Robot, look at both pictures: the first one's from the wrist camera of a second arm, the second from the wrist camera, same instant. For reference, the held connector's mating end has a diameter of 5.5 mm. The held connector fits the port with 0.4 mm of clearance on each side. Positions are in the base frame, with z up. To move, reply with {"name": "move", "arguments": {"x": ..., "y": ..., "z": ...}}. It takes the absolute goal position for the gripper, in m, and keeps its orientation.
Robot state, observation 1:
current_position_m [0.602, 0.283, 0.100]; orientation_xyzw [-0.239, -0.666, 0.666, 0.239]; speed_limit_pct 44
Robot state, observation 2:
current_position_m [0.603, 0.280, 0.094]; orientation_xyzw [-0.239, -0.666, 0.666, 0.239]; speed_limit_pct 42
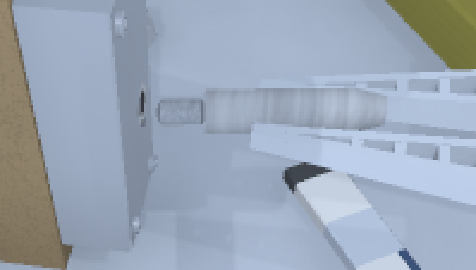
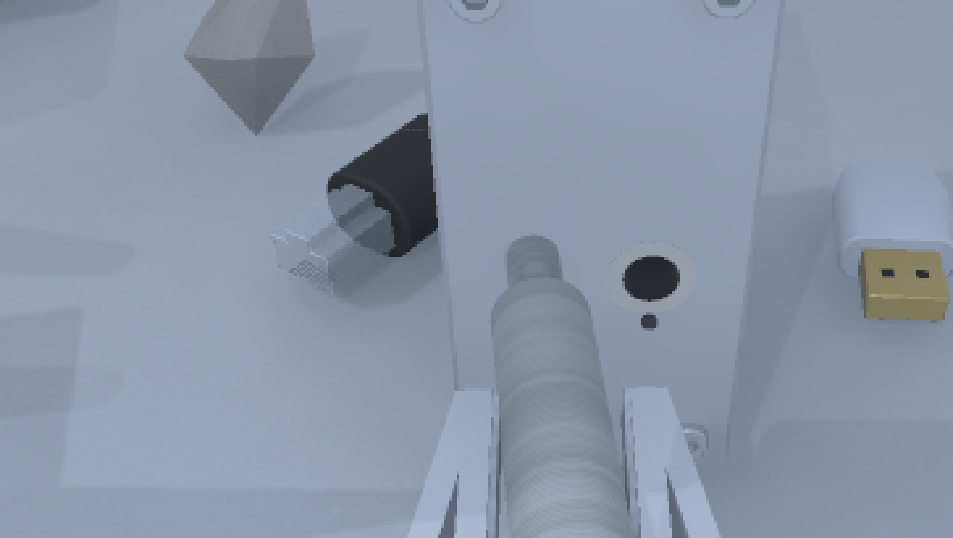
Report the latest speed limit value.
42%
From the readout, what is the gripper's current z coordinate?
0.094
